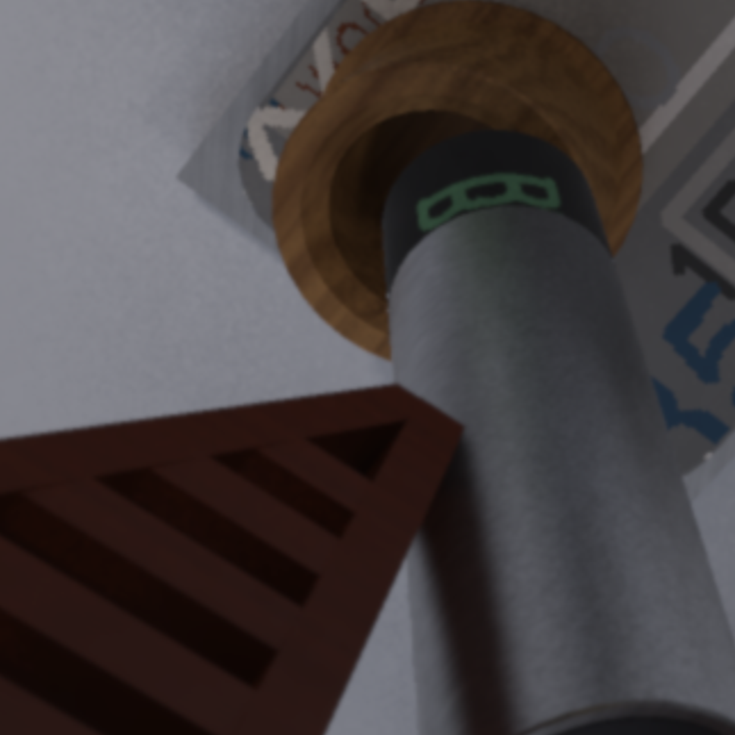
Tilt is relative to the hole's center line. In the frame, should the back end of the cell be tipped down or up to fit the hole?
up

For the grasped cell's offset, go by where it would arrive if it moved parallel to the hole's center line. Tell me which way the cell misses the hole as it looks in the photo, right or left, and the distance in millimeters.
Right, 6 millimeters

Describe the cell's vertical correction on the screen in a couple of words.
Move it down

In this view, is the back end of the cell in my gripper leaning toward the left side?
No
